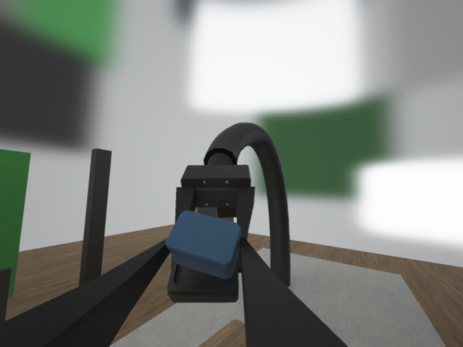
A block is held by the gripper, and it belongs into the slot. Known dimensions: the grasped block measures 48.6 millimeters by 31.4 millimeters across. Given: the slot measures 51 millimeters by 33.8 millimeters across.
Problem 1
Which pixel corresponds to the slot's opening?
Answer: (204, 265)

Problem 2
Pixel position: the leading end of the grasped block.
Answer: (208, 252)

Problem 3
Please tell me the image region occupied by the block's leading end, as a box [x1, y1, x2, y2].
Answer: [175, 229, 240, 279]

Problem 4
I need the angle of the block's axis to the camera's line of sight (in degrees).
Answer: 22.0

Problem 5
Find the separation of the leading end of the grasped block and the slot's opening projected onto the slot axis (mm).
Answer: 22.9

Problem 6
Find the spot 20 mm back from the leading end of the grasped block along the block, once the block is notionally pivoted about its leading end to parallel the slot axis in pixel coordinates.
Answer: (206, 239)

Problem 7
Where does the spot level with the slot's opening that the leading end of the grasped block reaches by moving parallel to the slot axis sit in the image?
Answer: (210, 265)

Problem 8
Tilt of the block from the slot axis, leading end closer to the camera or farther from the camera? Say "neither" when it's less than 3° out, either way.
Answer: farther

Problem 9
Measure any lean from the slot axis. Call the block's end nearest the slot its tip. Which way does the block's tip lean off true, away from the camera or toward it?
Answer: Away

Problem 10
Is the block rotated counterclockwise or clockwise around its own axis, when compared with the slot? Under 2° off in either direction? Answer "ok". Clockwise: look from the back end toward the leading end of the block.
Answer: clockwise

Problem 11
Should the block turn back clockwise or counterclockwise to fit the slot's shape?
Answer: counterclockwise

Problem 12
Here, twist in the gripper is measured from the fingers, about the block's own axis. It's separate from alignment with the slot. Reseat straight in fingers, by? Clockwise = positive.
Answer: -16.1°
